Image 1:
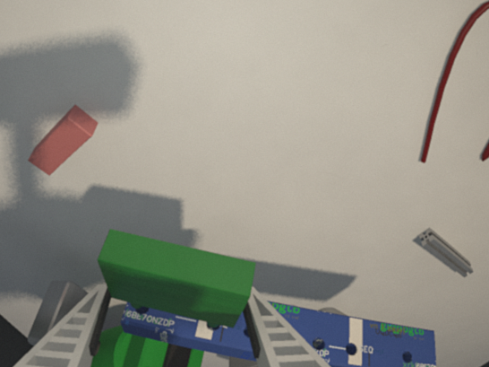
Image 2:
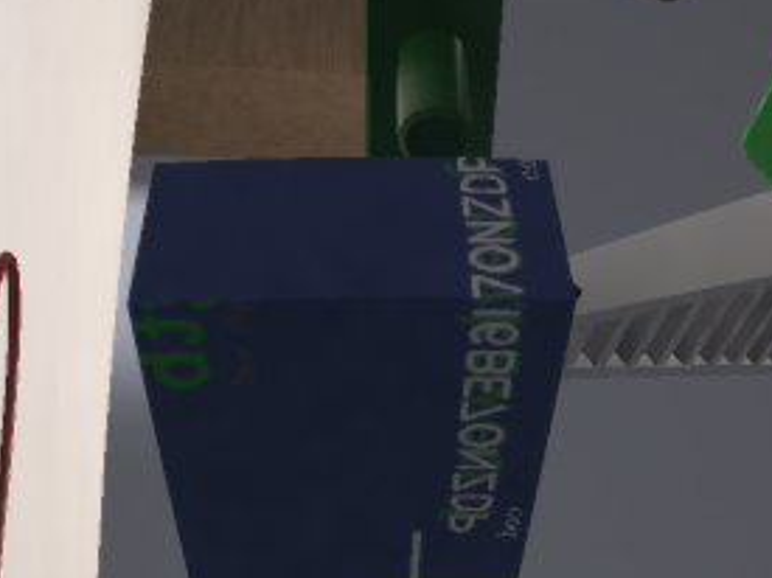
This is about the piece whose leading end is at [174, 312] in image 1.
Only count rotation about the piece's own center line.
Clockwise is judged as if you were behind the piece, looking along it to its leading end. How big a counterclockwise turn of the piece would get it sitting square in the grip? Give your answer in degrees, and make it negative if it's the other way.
14

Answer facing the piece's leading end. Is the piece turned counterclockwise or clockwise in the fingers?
Counterclockwise

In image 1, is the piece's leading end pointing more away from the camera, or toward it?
Away

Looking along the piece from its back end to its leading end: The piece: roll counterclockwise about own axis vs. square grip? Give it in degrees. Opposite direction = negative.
-14

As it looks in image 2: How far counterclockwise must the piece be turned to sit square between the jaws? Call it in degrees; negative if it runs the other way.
-14
